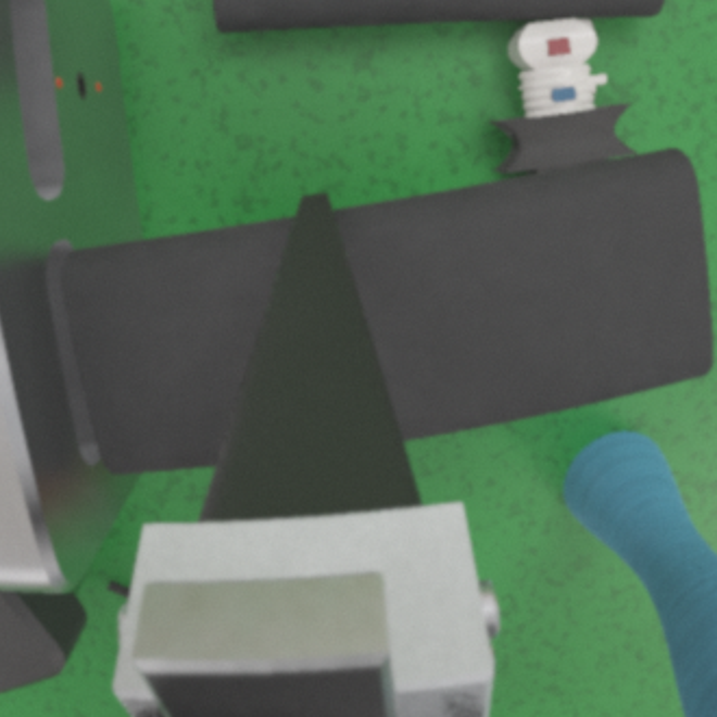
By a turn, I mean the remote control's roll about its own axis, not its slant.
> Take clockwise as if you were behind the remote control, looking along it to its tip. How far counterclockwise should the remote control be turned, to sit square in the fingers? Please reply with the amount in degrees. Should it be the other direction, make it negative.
22.6

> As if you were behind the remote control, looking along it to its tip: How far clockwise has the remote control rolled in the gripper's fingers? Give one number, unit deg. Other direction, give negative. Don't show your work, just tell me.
22.6

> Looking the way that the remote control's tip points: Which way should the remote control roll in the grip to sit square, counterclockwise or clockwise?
counterclockwise

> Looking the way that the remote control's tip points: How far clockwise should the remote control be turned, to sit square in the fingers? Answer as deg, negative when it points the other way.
-22.6
